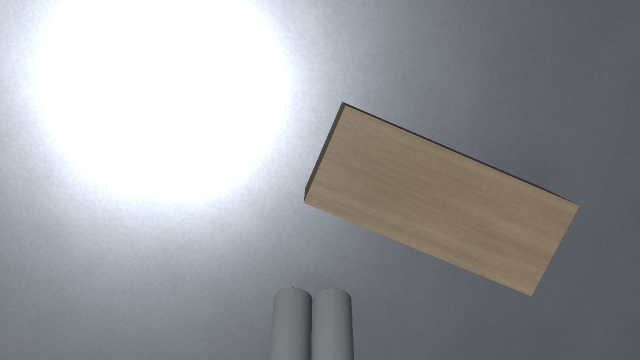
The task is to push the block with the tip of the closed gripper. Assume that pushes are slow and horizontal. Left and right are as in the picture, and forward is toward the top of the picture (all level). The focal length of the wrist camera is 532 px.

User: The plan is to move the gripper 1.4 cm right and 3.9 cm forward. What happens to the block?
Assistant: It slides, and turns clockwise by about 40° (seen from above).

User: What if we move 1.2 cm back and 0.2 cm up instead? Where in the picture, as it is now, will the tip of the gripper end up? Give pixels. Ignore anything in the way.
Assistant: (312, 352)
